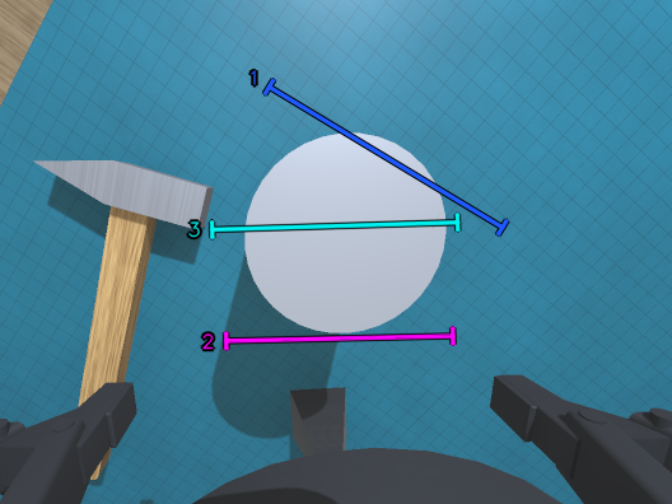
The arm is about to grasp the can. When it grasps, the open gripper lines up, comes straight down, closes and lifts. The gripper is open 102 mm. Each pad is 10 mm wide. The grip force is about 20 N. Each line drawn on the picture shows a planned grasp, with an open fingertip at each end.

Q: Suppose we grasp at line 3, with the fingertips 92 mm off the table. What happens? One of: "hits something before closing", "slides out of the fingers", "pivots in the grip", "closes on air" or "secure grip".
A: secure grip
